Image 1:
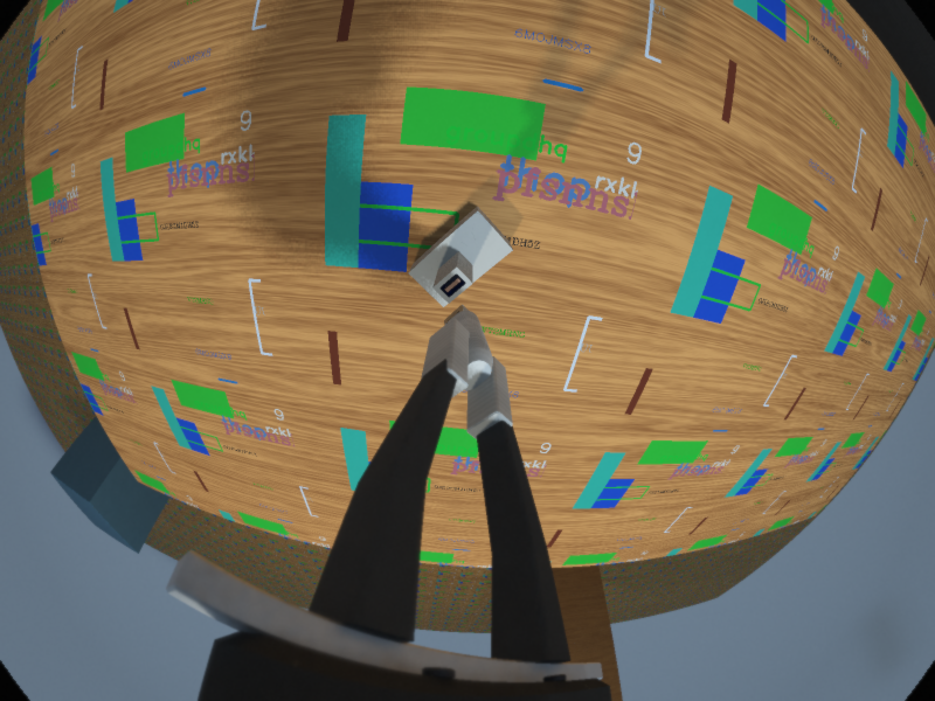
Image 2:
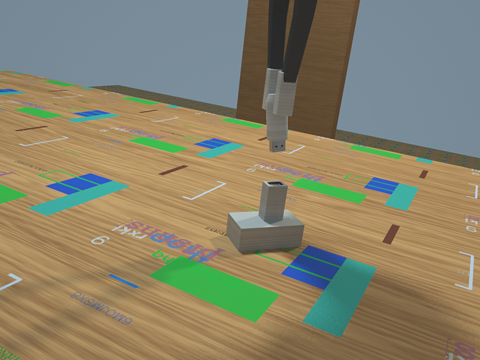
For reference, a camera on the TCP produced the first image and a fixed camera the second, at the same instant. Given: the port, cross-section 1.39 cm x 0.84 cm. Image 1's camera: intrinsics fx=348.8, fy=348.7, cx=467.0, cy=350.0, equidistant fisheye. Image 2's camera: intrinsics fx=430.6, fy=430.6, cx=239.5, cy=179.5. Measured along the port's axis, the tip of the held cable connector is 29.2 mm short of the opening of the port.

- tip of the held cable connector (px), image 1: (457, 316)
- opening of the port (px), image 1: (452, 285)
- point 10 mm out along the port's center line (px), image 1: (451, 292)
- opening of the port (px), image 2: (275, 183)
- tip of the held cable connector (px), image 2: (277, 151)
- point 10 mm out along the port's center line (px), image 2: (276, 173)
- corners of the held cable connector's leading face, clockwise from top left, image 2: (269, 151), (282, 149), (285, 151), (272, 152)
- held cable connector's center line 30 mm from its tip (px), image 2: (277, 118)
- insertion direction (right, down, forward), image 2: [-0.11, 0.94, 0.32]
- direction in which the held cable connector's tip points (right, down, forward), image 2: [0.03, 0.96, 0.26]
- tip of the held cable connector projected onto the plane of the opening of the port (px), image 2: (273, 180)
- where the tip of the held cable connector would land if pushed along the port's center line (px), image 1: (459, 295)

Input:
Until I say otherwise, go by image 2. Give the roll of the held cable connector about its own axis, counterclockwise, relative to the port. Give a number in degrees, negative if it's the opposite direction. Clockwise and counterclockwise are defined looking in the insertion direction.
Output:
0

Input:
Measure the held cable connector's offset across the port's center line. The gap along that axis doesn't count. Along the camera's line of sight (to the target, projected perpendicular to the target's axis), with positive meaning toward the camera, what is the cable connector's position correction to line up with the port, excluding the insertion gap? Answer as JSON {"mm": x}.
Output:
{"mm": 6.9}

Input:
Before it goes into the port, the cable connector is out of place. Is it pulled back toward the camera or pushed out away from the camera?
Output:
Pushed out

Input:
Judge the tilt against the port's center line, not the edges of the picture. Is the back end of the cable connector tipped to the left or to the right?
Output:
left

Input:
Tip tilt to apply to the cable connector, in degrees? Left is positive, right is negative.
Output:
+8°

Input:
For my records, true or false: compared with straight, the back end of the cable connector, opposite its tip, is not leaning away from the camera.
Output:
False

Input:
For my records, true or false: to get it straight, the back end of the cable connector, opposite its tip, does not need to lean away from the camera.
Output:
True
